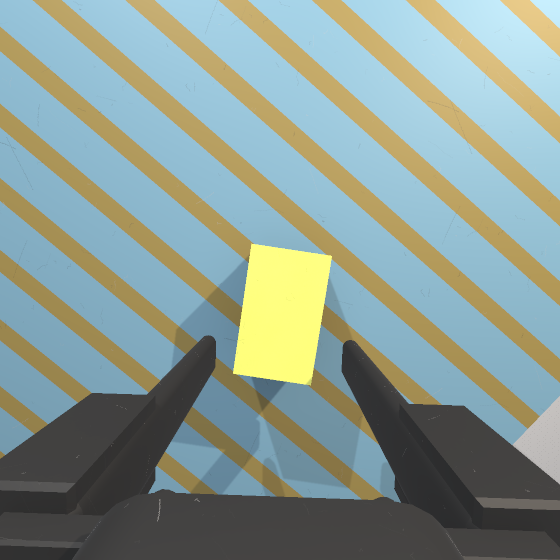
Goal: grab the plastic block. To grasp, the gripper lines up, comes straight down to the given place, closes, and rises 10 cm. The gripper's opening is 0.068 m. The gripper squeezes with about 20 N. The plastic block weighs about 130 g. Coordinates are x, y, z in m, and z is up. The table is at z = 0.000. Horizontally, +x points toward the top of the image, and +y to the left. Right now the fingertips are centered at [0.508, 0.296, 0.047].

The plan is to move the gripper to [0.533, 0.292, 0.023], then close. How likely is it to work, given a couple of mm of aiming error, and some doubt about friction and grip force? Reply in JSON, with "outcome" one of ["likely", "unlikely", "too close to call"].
{"outcome": "likely"}
